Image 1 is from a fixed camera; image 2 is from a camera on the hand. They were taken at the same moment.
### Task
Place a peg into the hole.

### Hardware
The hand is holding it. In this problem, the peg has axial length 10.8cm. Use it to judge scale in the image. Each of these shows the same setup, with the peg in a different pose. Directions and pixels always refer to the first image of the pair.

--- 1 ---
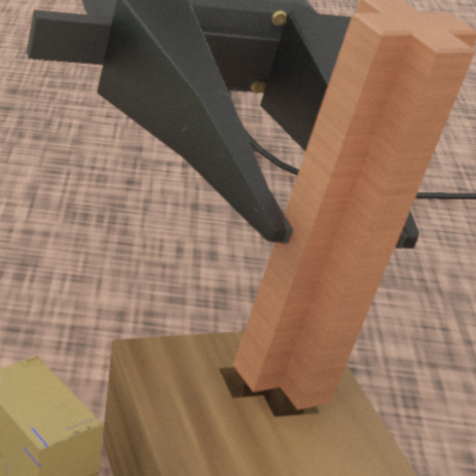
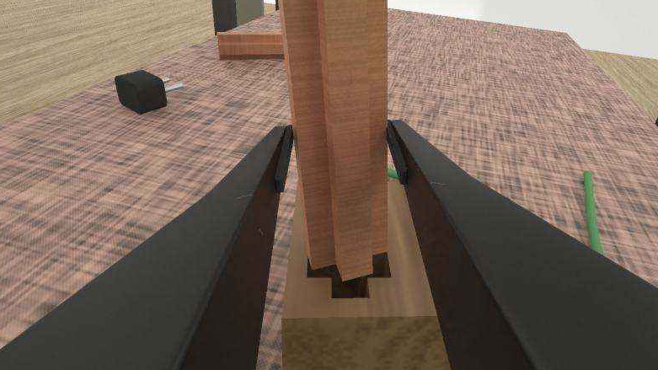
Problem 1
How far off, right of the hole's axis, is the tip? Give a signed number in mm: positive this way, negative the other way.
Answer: 1.8
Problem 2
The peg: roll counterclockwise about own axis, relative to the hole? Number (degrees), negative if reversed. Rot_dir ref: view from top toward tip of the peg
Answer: 13
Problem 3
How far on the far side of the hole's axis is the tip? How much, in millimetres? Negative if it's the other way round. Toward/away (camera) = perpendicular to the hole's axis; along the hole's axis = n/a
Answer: -1.5
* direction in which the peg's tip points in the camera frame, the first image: [-0.18, 0.84, 0.52]
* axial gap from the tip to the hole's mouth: 3.9 mm

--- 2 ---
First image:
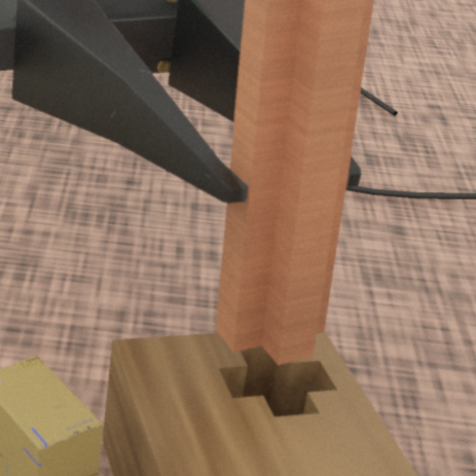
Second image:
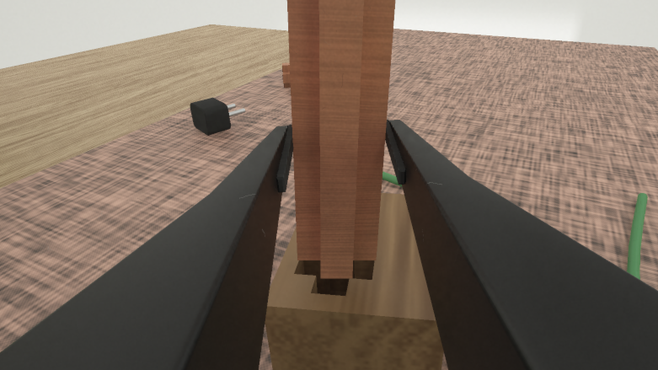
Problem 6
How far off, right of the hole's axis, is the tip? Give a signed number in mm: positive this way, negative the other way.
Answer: -4.5
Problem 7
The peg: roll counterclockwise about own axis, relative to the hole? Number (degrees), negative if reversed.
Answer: 9
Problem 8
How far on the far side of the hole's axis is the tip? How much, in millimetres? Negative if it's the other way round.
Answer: 4.2
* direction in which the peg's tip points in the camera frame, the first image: [-0.01, 0.87, 0.48]
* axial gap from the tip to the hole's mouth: 12.2 mm
